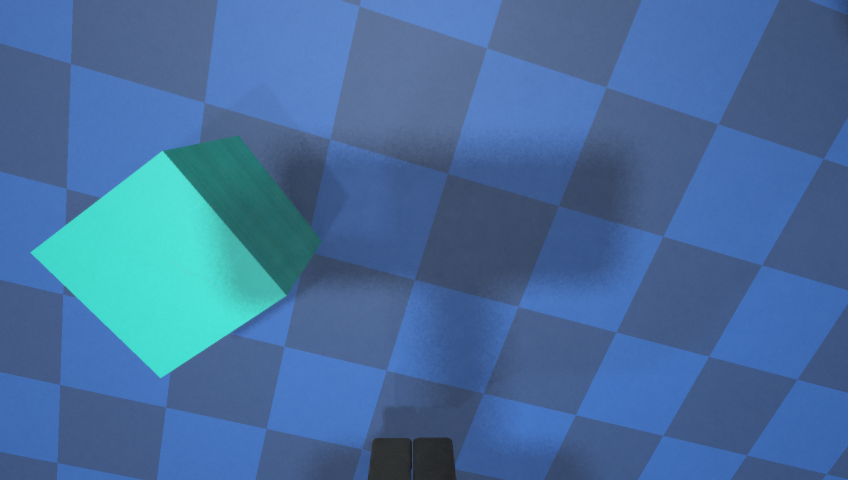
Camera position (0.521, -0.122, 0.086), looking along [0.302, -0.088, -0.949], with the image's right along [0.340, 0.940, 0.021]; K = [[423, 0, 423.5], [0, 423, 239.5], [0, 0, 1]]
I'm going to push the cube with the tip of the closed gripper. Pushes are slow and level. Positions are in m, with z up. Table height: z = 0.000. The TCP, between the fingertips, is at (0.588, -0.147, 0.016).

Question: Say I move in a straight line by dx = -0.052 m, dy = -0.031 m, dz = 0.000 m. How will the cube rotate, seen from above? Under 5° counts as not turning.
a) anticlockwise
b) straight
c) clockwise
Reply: c

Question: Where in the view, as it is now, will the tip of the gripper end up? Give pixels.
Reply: (149, 293)
